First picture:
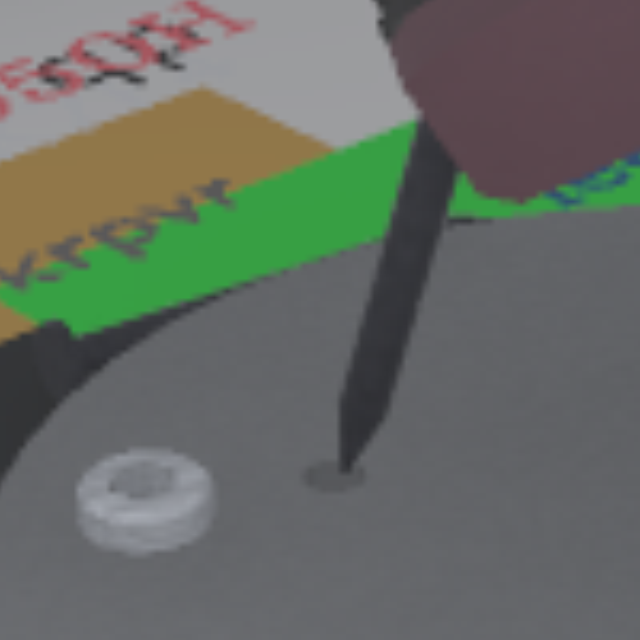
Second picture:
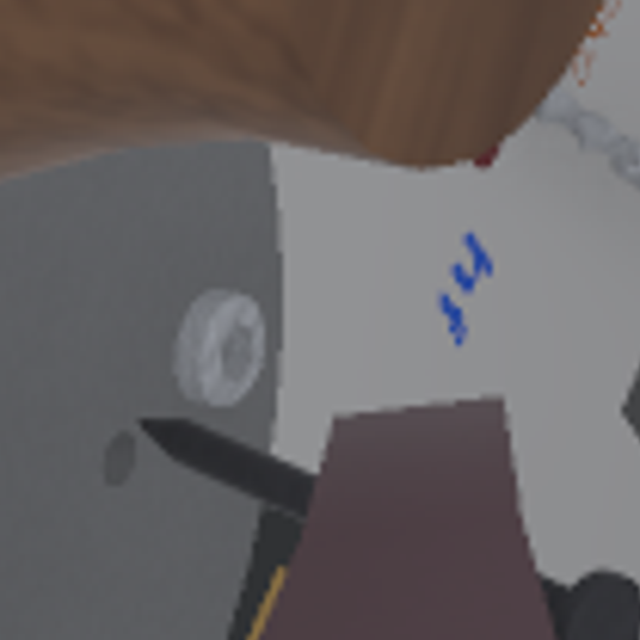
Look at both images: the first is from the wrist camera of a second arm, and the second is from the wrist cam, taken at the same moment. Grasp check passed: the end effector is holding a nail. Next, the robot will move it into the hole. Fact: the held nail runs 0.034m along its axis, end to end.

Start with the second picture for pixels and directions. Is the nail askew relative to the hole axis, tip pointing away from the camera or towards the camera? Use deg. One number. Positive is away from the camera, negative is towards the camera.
14

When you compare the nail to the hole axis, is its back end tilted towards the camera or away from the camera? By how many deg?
towards, 14°

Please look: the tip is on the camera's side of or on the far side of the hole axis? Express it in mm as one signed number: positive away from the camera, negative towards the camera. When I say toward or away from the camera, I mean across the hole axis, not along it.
-2

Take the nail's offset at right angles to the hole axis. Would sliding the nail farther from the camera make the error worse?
No

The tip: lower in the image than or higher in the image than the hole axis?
higher

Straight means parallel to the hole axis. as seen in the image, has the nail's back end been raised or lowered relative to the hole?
it's been lowered.

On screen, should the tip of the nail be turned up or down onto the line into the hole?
down
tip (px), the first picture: [344, 471]
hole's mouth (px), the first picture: [334, 476]
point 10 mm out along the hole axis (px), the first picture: [326, 292]
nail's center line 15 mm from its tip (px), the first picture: [424, 196]
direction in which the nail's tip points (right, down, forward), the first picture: [-0.23, 0.85, 0.47]
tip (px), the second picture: [140, 421]
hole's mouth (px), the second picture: [119, 459]
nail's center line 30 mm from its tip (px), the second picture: [542, 603]
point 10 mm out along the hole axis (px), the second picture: [274, 499]
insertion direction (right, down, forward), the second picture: [-0.86, -0.22, 0.45]
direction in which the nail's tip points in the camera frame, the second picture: [-0.69, -0.31, 0.65]
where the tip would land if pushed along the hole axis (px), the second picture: [110, 414]
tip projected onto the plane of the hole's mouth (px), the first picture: [345, 508]

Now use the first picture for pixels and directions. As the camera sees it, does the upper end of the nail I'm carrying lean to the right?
Yes

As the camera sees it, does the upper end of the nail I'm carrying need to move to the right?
No
